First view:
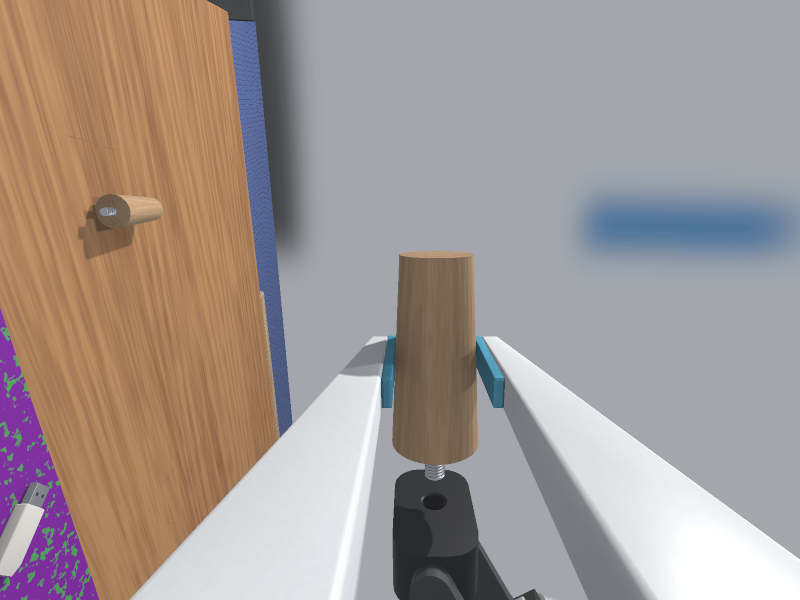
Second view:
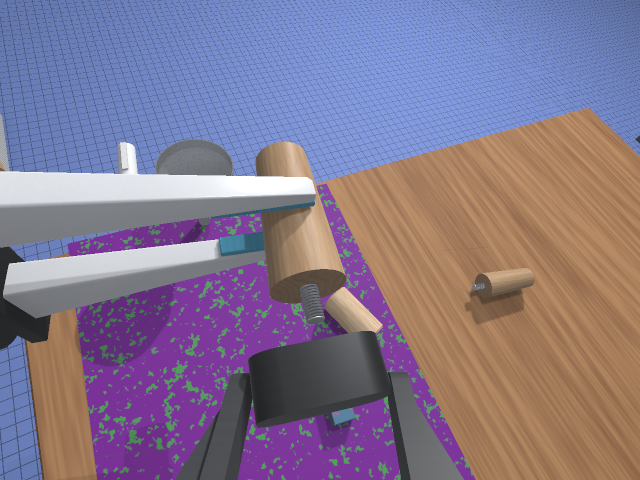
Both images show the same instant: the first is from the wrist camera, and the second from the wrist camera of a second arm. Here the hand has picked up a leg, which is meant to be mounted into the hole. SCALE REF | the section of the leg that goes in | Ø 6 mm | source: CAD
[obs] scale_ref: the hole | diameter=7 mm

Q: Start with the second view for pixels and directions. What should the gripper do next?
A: It's lined up and straight, so guide it straight in.
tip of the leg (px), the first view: (434, 474)
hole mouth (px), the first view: (433, 501)
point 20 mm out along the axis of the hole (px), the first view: (434, 439)
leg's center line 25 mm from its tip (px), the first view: (435, 395)
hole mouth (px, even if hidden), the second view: (320, 349)
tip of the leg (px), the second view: (315, 320)
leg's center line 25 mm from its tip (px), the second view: (300, 249)
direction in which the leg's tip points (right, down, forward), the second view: [0.21, 0.84, -0.50]
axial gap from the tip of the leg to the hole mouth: 8 mm
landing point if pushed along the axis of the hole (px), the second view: (322, 348)
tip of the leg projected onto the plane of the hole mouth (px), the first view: (434, 500)
